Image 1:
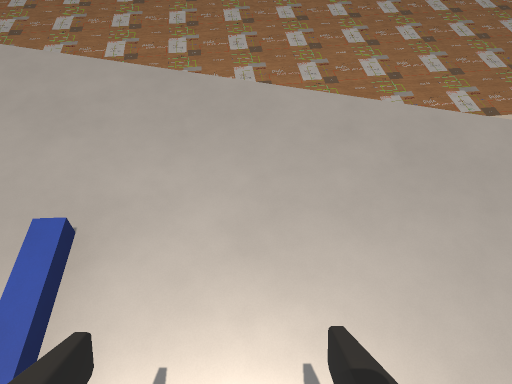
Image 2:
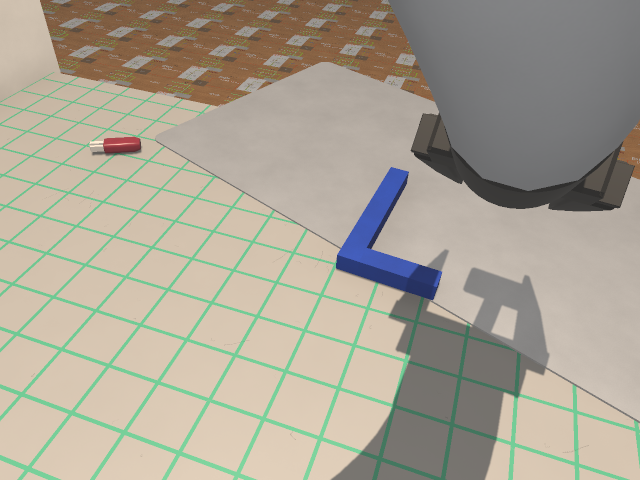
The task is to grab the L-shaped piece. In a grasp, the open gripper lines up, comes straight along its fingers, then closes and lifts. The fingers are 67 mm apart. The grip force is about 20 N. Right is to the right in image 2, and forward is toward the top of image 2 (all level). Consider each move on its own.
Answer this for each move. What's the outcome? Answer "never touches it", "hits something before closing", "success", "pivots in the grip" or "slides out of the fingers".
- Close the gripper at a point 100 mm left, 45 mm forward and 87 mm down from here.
success
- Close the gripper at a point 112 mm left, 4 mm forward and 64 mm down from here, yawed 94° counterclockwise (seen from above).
never touches it
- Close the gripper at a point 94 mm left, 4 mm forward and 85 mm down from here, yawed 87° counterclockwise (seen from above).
success
